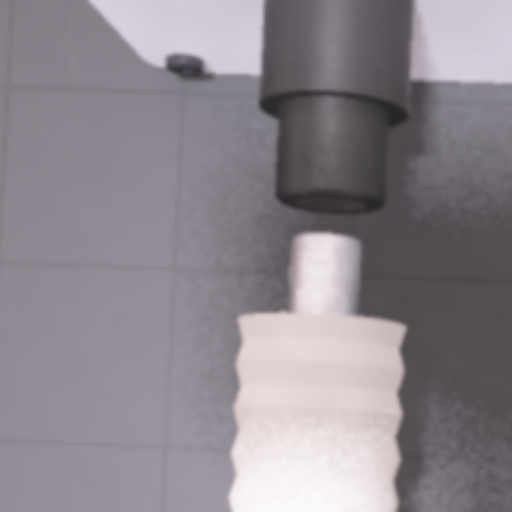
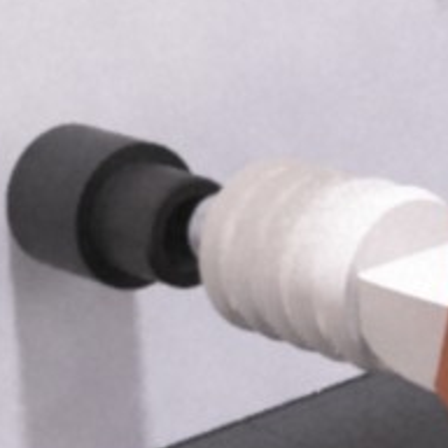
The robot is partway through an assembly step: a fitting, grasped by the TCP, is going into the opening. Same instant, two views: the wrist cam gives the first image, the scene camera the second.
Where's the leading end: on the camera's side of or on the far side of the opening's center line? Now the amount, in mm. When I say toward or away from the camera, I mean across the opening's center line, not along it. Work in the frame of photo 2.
camera's side, 1 mm
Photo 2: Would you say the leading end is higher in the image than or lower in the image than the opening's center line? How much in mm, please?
higher, 1 mm
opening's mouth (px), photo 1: (330, 204)
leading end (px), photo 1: (326, 240)
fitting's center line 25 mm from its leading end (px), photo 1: (315, 488)
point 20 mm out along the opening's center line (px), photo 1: (321, 400)
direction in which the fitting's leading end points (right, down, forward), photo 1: [0.04, -1.00, 0.04]
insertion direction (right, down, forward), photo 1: [0.04, -1.00, 0.04]
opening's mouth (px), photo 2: (194, 233)
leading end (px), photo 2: (216, 228)
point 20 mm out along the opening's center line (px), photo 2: (323, 273)
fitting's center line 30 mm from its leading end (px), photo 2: (423, 288)
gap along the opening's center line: 4 mm
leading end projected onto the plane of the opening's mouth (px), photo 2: (192, 221)
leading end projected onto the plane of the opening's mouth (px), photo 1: (328, 201)
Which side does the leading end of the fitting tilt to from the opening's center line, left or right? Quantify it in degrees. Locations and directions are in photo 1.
0°
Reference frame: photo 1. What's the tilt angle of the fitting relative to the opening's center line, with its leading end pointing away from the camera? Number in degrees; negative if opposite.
0
